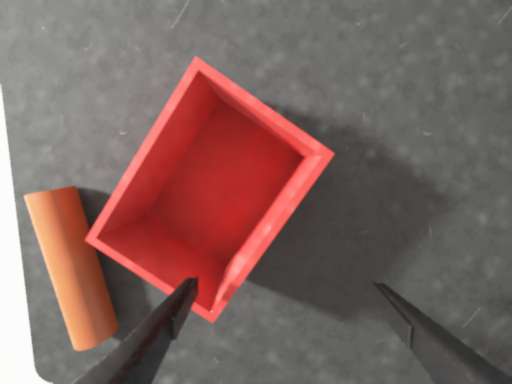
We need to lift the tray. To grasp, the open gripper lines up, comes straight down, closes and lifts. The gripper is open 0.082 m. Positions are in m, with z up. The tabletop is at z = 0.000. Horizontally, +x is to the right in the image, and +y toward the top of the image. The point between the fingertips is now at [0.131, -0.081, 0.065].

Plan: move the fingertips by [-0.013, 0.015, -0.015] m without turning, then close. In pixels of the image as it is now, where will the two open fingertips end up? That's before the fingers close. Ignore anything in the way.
[180, 244] and [334, 248]

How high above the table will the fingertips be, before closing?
0.050 m

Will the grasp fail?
No.

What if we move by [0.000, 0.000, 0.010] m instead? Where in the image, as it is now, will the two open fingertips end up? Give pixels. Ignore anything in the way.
[193, 295] and [379, 301]

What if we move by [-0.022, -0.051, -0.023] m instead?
[174, 345] and [311, 350]

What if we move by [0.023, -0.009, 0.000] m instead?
[246, 303] and [418, 308]

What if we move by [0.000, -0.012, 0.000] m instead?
[199, 307] and [368, 313]

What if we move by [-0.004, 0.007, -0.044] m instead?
[209, 241] and [336, 244]

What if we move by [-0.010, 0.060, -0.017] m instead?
[184, 160] and [344, 162]

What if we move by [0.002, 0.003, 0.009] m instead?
[198, 289] and [384, 294]

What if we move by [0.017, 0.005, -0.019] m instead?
[237, 259] and [387, 263]
